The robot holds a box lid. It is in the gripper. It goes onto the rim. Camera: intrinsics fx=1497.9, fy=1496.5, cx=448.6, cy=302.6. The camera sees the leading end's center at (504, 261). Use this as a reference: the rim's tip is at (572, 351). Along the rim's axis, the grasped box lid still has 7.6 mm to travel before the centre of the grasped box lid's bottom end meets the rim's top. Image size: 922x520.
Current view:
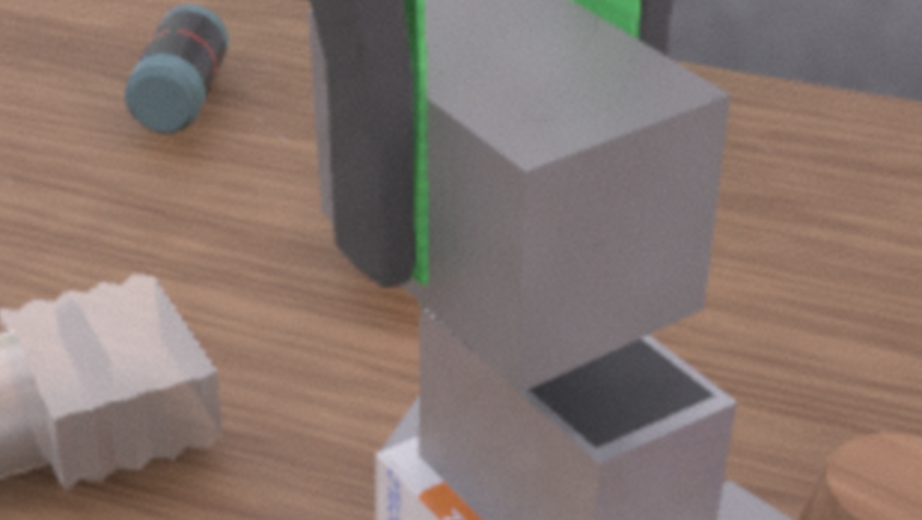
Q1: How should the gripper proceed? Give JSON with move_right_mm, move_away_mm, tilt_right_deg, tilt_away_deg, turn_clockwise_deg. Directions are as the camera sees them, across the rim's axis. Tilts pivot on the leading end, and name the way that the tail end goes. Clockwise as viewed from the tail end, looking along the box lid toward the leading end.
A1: {"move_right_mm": 6.5, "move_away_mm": -2.1, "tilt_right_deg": 1, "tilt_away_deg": 3, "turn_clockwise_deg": 0}
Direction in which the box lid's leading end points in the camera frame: [0.01, 0.80, 0.60]
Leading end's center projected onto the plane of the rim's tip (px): (500, 332)
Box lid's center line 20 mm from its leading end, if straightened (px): (514, 51)
